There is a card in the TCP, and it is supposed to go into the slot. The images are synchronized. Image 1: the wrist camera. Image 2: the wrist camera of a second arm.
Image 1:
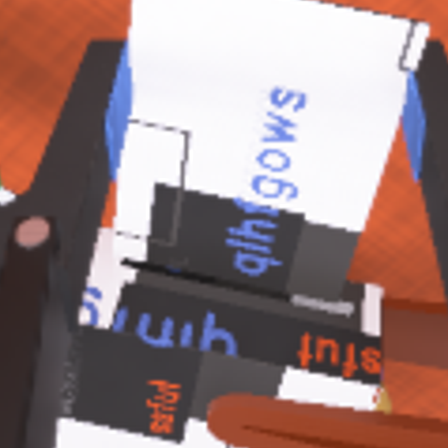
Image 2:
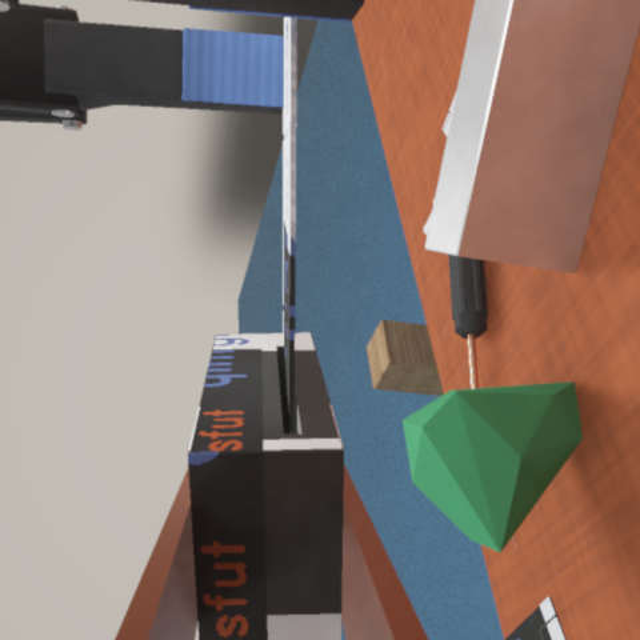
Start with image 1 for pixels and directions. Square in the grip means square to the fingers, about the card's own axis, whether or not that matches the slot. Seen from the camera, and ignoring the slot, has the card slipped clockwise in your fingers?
Yes
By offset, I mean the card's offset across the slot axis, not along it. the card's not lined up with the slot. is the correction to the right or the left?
to the right
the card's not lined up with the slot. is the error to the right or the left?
to the left
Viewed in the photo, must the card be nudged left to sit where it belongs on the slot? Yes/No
No
